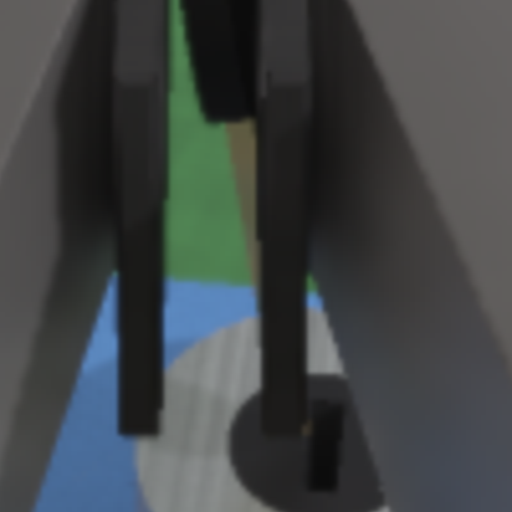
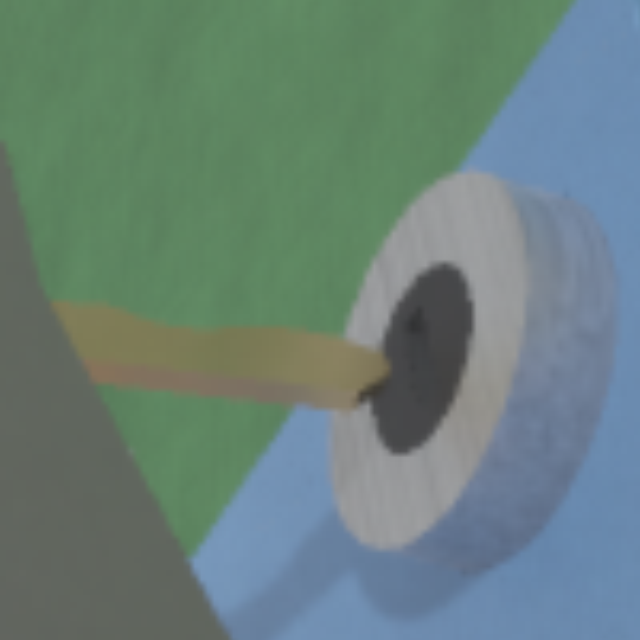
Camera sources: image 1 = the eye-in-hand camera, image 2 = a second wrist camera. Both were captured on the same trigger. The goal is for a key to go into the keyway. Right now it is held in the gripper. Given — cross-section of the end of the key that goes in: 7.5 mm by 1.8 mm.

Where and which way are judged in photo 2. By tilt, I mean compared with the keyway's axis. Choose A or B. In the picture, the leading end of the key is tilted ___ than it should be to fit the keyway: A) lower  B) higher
B

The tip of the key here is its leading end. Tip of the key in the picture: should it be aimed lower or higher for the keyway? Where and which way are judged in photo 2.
lower

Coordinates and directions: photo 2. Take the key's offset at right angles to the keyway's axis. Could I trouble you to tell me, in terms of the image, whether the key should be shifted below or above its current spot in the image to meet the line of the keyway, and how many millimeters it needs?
Above, 1.6 mm

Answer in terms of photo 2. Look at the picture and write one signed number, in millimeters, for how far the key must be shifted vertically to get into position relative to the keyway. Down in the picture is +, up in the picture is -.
-1.6 mm

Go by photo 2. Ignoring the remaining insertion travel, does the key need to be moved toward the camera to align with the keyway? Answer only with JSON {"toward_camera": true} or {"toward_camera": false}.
{"toward_camera": true}

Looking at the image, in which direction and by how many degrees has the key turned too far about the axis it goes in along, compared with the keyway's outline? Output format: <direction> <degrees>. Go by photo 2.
counterclockwise 8

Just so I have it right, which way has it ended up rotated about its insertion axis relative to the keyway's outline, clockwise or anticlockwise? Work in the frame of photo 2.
Anticlockwise
